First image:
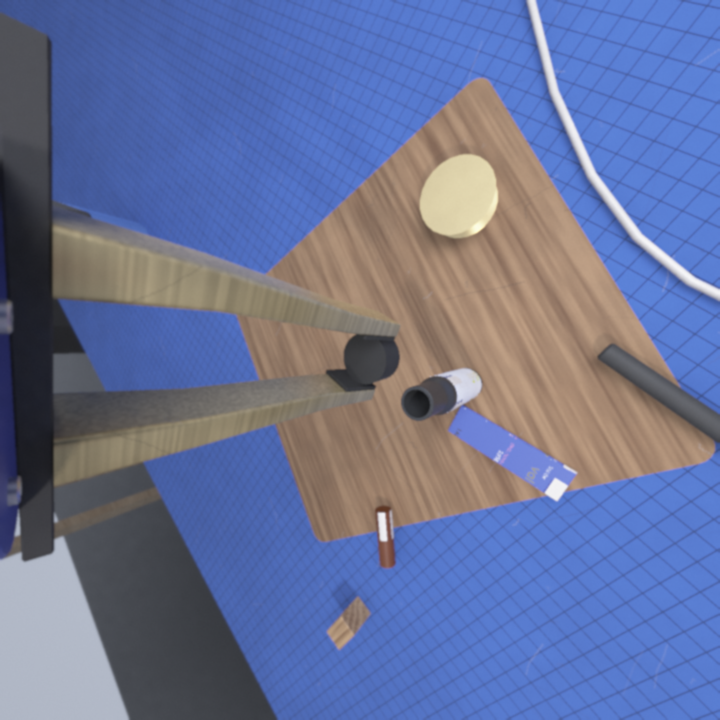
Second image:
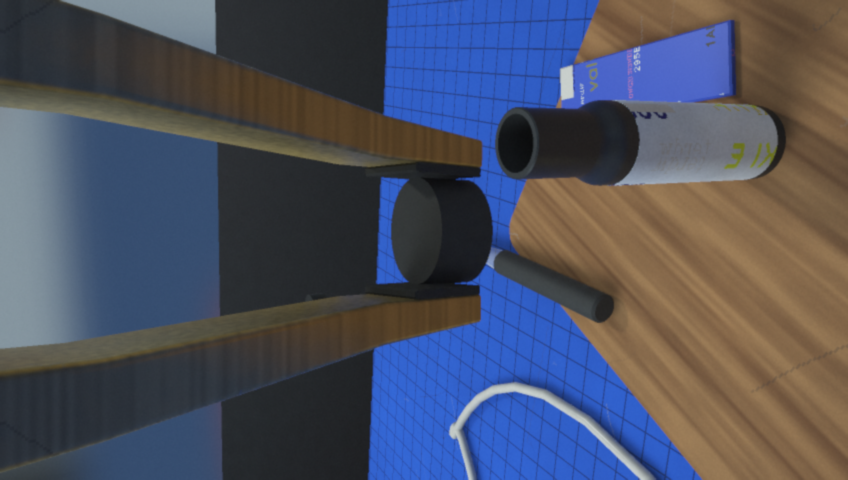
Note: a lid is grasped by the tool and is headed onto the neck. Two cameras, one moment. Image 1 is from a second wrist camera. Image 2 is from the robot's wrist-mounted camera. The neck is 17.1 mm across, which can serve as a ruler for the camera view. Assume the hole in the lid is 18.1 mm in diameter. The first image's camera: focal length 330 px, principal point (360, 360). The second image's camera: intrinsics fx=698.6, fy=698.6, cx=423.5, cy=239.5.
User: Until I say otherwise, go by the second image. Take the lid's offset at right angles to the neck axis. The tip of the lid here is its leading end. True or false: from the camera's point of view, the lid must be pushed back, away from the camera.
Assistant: True

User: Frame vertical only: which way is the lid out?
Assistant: Toward the bottom

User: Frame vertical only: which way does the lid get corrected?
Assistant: Toward the top

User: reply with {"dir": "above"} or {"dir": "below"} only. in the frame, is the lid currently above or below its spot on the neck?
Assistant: {"dir": "below"}

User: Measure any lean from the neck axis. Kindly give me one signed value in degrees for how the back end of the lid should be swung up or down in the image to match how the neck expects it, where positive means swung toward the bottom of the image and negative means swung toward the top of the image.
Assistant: +4°

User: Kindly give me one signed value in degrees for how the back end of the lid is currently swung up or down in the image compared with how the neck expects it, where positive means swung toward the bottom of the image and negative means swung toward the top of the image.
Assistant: -4°
